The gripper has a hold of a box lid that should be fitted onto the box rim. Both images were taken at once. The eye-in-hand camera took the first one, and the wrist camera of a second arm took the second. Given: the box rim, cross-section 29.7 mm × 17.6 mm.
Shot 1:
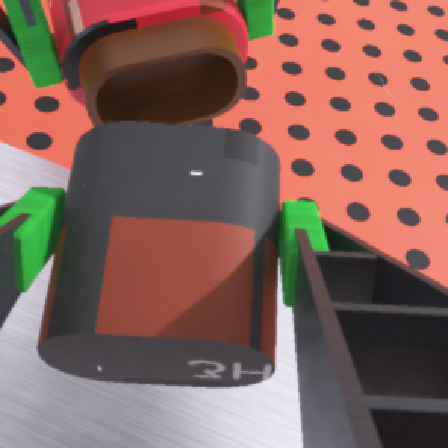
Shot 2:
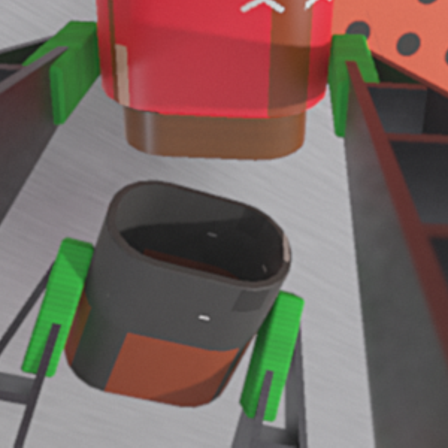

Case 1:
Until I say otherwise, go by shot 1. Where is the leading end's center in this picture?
(178, 163)

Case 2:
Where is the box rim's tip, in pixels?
(168, 94)

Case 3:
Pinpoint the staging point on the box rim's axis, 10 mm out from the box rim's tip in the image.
(180, 133)

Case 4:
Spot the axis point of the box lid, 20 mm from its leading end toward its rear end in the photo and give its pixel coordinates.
(167, 273)

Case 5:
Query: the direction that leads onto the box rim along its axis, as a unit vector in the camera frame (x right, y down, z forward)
[-0.27, -0.79, 0.55]

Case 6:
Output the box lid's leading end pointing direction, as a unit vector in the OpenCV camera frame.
[0.05, -0.88, 0.47]

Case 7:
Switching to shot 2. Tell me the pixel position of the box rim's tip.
(216, 131)

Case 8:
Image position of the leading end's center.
(203, 231)

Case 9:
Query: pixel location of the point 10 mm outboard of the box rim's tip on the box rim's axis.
(216, 182)

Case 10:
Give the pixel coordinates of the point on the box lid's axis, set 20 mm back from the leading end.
(170, 305)

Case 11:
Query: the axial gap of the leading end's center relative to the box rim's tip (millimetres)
18.5

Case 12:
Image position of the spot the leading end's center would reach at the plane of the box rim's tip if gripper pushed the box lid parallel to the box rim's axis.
(202, 138)

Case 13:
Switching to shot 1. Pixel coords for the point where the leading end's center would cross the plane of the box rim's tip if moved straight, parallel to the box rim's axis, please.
(155, 87)

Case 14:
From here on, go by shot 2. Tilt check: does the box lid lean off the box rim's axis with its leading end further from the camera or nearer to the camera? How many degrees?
8 degrees nearer

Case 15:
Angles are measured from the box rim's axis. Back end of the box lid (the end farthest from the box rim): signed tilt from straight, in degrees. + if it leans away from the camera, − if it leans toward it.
8°

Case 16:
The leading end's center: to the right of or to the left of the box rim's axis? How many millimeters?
2.2 mm left

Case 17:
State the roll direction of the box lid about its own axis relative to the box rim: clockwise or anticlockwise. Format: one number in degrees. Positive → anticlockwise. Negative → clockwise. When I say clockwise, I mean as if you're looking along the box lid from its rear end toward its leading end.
-4

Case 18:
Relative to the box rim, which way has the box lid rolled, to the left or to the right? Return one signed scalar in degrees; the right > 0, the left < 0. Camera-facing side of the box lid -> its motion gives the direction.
+4

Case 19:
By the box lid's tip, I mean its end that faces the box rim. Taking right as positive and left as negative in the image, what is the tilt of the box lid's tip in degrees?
18°

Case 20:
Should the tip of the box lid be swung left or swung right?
It should be swung left.

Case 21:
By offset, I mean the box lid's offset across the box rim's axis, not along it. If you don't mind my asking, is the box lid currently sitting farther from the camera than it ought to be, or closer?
closer

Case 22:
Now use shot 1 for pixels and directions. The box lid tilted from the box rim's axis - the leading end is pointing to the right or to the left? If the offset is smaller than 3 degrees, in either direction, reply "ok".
Right

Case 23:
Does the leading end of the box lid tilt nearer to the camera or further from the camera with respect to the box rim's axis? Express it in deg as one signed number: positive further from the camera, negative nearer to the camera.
-5

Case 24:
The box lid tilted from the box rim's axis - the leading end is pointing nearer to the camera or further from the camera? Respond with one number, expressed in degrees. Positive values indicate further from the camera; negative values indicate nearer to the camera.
-5
